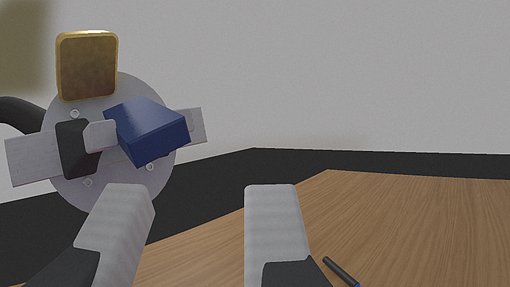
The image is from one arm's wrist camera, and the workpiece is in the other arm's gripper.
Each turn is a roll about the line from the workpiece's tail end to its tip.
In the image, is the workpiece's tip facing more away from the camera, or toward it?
Toward
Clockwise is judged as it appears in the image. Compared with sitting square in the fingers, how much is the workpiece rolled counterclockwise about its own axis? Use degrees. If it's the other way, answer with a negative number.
16
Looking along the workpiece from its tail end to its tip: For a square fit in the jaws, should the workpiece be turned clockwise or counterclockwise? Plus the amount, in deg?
16° counterclockwise
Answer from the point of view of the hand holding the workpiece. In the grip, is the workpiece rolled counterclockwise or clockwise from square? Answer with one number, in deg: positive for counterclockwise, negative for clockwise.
-16
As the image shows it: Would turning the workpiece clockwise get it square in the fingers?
Yes
